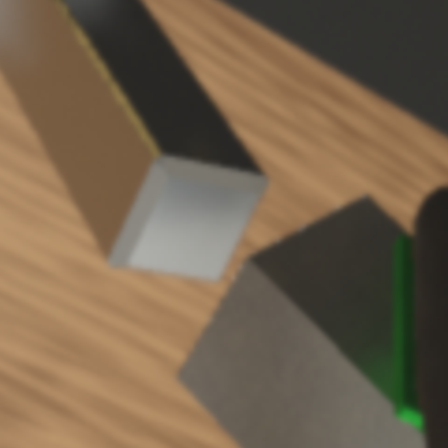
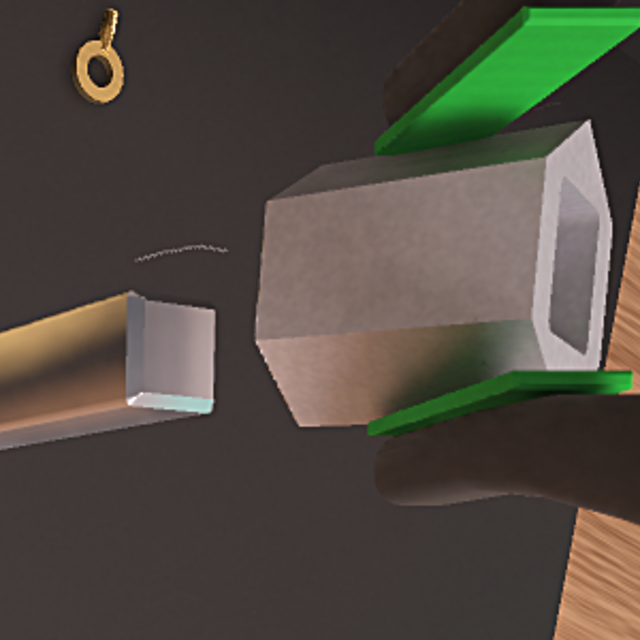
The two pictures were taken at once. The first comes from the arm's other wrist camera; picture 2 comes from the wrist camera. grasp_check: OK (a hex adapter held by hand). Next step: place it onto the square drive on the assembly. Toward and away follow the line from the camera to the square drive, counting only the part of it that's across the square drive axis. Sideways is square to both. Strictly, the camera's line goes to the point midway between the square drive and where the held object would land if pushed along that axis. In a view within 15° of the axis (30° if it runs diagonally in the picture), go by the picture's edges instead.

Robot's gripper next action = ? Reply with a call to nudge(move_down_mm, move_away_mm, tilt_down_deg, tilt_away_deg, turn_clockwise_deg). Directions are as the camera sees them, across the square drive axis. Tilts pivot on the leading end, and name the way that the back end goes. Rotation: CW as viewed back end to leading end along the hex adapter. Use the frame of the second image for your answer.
nudge(2.1, -3.0, -8, -19, -3)
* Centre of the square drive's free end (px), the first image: (194, 229)
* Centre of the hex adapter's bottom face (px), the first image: (293, 309)
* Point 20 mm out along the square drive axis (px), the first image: (275, 358)
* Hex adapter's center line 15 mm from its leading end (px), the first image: (404, 421)
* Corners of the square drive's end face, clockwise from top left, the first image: (167, 173), (264, 192), (219, 283), (123, 267)
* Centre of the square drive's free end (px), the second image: (179, 350)
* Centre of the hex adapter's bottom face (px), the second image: (308, 296)
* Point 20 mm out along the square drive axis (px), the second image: (321, 315)
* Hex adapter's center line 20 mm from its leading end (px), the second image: (524, 274)
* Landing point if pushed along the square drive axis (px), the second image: (195, 326)
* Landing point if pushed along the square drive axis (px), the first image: (227, 208)
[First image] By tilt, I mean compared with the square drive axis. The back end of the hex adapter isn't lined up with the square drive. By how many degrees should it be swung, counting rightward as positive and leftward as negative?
-10°
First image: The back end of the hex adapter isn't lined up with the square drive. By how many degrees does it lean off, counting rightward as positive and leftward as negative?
+10°
